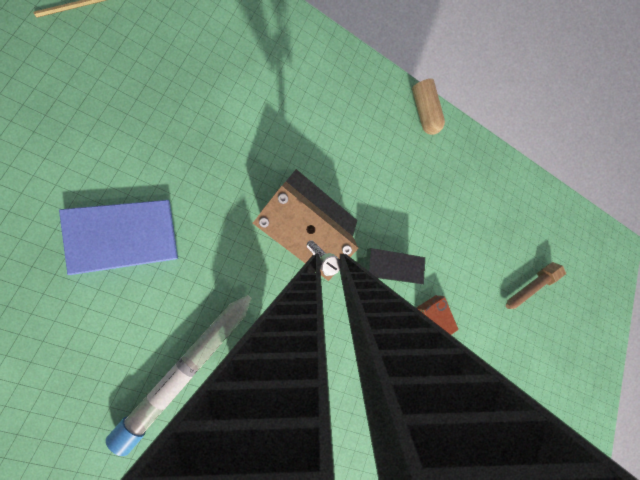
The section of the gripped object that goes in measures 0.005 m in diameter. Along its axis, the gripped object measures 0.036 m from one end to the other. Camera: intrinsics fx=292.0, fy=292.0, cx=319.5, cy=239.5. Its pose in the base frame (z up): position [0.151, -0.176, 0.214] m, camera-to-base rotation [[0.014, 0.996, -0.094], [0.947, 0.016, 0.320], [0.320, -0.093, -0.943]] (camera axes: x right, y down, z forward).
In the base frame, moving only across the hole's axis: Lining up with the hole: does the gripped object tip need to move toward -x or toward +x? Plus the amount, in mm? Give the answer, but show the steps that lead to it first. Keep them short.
Move to the right ≈ -0.2 mm, along [0.04, 0.96, 0.29]
Move away from the viewer ≈ -2.3 mm, along [0.92, 0.07, -0.37]
x: -0.2 × 0.04 + -2.3 × 0.92 = -2.1 mm
So: 2.1 mm -x
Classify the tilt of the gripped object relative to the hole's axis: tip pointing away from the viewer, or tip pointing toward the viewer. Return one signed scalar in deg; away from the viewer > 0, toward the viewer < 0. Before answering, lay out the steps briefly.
Tip at (310, 244)
30 mm back along its center line: (327, 262)
If it were straight, that would be at (310, 263)
The difference has a component of 1.4 px toward the viewer
At about 1.98 px/mm, that's 1.4 / 1.98 = 0.7 mm
Its tail end leans asin(0.7 / 30) = 1° that way, so its tip points away from the viewer
So: 1
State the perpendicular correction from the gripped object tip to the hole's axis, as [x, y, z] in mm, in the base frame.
[-2.1, -0.3, 0.8]
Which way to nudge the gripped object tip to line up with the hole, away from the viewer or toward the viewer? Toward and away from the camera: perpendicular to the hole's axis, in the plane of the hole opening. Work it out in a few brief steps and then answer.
Tip at (310, 244), hole at (310, 229)
Gap along the axis ≈ 24.3 mm
Pushed straight in, it lands at (311, 233)
Its miss has a component of 3.4 px away from the viewer
Scale that way ≈ 1.5 px/mm
Offset = 3.4 / 1.5 = 2.3 mm
So: toward
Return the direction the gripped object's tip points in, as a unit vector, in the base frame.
[-0.35, 0.01, -0.94]
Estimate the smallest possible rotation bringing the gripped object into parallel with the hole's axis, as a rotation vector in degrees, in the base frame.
[15, 2, -6]
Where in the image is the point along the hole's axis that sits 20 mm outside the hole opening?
(310, 238)
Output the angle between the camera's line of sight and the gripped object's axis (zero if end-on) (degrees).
23
